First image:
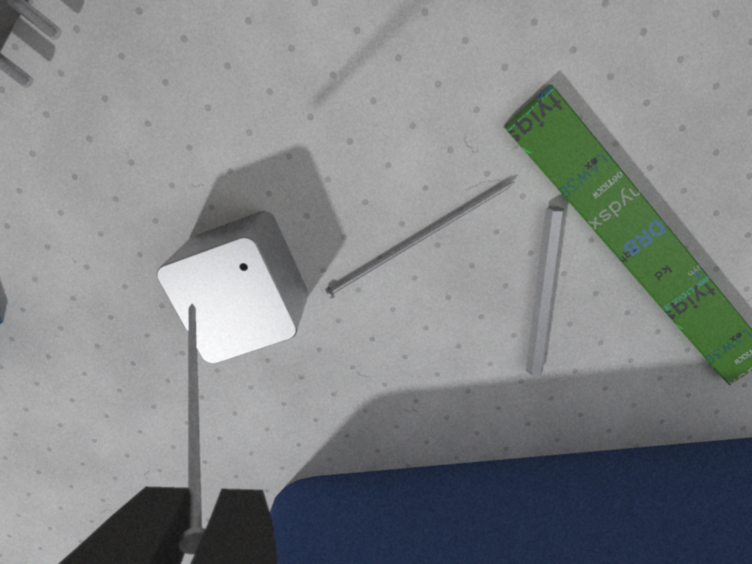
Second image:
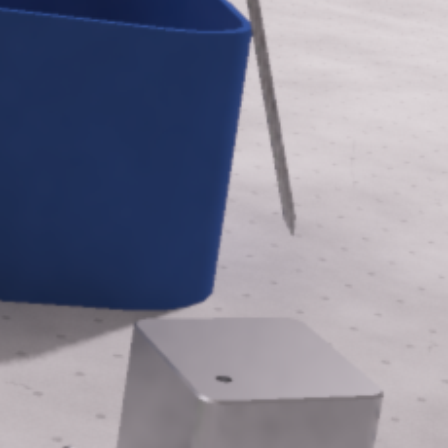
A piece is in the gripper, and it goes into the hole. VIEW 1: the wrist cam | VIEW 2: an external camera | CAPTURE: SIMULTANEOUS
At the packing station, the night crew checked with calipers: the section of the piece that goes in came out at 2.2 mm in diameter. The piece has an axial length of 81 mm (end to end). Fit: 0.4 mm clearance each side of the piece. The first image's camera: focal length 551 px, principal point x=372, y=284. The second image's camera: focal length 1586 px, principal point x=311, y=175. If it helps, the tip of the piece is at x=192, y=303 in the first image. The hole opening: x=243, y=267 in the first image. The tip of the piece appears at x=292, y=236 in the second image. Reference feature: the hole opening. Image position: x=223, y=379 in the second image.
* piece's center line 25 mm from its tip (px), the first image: x=192, y=351
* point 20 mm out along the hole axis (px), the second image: x=240, y=272
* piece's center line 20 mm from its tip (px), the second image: x=273, y=123
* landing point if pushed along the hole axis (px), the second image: x=268, y=383
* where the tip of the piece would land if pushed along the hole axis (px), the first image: x=219, y=267

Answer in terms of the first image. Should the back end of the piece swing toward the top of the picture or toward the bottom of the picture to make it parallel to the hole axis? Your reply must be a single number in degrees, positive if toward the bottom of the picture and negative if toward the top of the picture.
-4

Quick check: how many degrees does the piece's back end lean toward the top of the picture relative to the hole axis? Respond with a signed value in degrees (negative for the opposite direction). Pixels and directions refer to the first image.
-4

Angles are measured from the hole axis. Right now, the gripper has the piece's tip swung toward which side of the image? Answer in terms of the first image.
Left

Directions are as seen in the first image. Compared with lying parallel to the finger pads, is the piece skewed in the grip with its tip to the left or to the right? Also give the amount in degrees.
18° left

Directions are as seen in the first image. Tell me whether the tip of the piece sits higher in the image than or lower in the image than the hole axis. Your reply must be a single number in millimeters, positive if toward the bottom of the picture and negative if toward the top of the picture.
0

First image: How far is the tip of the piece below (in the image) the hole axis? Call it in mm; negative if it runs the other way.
0
